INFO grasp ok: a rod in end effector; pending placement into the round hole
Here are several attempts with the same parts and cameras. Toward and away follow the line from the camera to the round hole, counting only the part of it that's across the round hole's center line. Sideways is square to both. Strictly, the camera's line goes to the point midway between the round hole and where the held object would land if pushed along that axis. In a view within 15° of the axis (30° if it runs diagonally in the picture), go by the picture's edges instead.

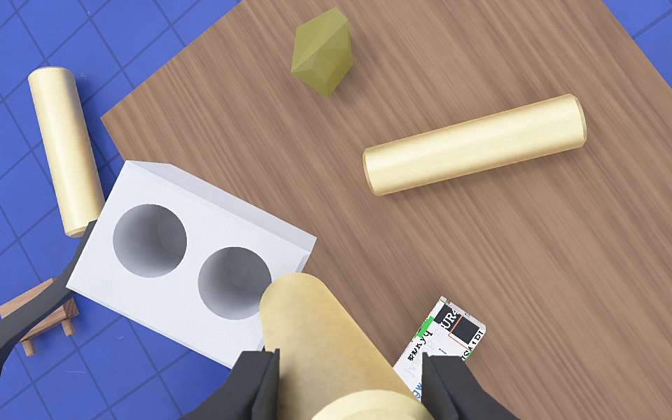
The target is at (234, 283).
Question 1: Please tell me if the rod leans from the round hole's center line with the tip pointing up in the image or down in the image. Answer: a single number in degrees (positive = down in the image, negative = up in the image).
0

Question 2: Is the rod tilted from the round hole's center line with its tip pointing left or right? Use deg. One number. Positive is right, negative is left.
-11

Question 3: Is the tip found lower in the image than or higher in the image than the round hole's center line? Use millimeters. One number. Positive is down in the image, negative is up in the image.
7.9

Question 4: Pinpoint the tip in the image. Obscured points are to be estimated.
(296, 308)

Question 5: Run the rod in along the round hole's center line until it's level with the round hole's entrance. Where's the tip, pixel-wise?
(296, 306)

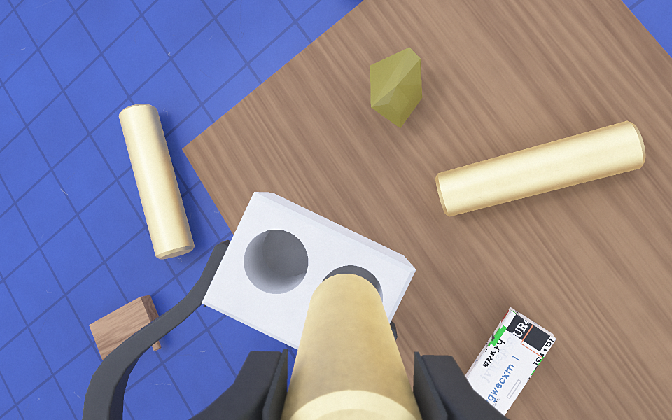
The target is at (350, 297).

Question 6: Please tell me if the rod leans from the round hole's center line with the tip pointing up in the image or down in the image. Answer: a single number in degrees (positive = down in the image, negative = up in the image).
-2

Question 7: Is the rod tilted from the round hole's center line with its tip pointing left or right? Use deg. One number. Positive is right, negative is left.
-1

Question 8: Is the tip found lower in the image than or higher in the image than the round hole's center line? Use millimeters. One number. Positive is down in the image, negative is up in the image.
-1.5

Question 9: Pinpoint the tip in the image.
(345, 308)

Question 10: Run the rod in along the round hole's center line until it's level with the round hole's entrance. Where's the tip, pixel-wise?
(346, 294)

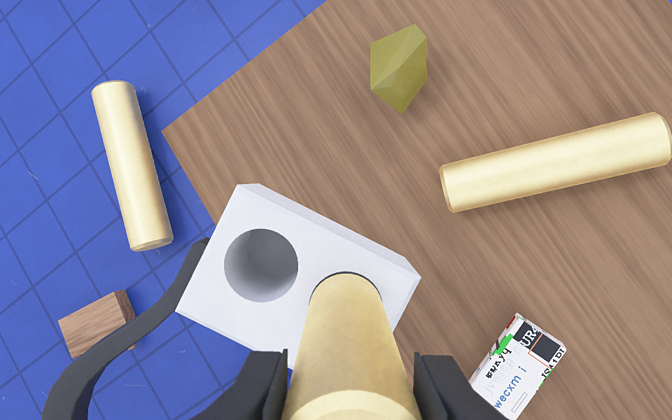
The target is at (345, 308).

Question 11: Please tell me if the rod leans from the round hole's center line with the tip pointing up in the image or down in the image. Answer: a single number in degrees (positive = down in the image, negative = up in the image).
0

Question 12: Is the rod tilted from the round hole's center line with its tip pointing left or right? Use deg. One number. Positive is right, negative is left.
0

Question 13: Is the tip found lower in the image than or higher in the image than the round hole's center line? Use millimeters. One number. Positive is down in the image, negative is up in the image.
0.0

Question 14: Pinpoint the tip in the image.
(345, 308)

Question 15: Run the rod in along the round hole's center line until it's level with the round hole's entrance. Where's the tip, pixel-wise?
(345, 308)

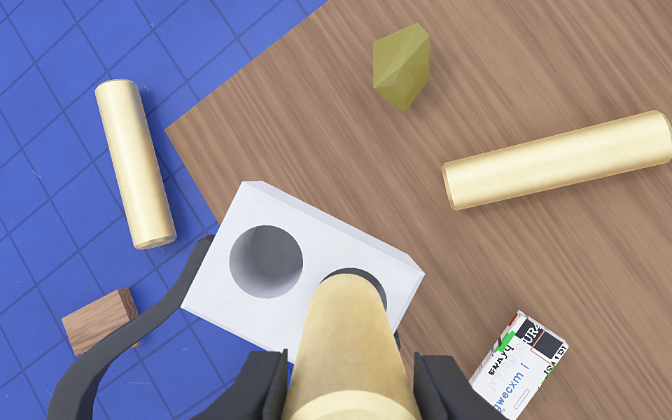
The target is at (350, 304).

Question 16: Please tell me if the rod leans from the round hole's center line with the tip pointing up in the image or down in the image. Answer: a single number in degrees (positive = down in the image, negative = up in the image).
0

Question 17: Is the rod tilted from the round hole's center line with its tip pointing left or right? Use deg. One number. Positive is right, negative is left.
0

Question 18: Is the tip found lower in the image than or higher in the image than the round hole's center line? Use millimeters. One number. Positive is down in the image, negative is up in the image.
1.0

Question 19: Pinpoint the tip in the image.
(345, 308)

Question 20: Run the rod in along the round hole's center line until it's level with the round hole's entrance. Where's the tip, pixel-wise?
(345, 307)

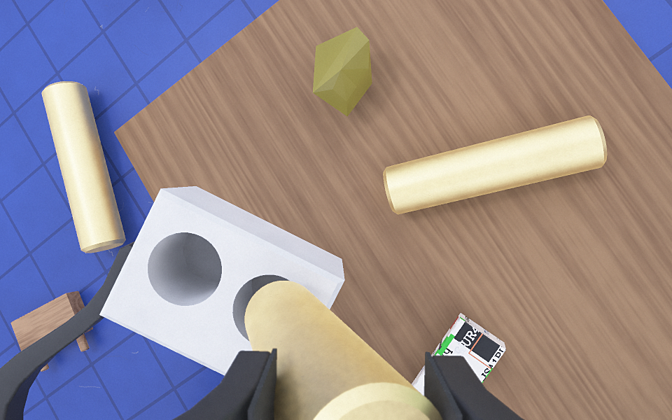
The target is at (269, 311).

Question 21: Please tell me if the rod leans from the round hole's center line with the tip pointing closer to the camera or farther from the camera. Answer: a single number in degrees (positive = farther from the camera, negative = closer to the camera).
7

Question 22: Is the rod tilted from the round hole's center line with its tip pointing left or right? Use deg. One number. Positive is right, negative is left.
-12

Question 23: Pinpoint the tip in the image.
(281, 316)

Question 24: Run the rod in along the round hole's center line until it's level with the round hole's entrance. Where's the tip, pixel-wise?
(282, 312)

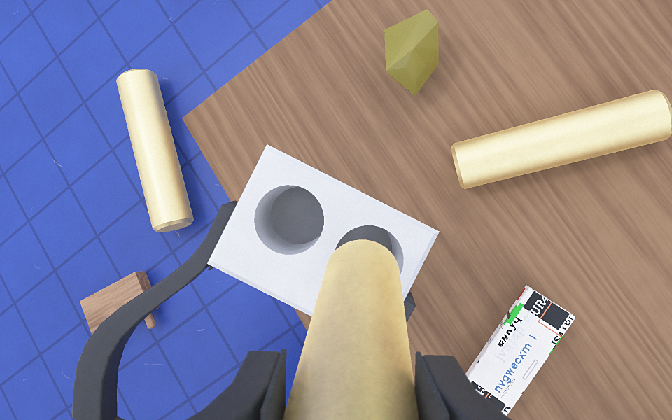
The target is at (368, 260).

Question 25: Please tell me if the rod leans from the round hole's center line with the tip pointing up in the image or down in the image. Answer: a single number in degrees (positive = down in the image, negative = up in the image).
-11

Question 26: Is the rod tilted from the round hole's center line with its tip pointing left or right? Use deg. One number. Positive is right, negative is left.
4

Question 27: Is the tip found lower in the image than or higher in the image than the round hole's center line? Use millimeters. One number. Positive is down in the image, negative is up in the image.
2.9

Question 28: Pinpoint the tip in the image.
(362, 273)

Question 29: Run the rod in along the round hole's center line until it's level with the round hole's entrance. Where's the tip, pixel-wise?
(361, 268)

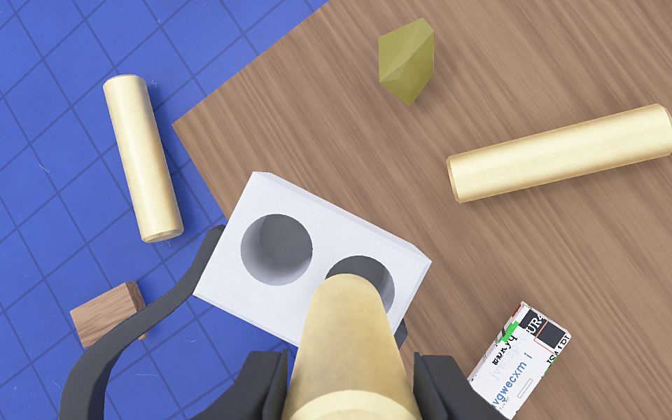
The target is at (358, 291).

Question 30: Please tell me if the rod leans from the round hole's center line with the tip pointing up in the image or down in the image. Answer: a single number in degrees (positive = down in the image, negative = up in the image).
0

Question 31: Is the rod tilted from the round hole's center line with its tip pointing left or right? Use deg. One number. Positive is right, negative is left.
0

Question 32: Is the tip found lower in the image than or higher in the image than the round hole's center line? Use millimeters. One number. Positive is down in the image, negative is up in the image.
4.7

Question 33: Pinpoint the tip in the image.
(345, 308)

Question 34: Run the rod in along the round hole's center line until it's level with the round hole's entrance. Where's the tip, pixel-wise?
(345, 304)

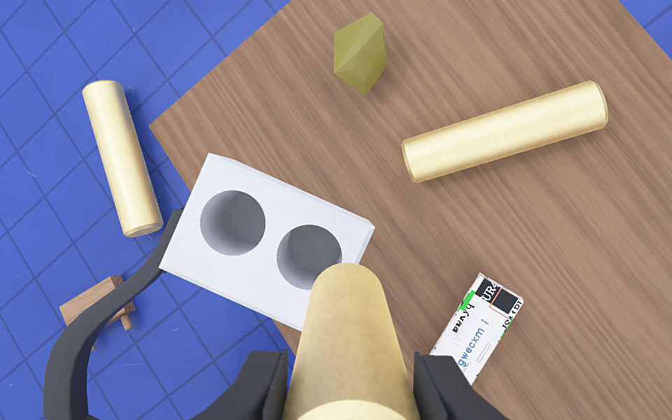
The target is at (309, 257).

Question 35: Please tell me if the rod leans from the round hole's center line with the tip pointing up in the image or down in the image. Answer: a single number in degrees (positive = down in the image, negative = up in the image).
-4

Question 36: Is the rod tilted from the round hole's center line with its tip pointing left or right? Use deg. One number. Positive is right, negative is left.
0

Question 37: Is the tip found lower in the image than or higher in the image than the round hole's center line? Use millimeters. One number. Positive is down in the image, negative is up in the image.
10.6

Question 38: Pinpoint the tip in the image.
(347, 297)

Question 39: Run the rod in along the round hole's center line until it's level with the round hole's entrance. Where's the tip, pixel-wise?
(346, 284)
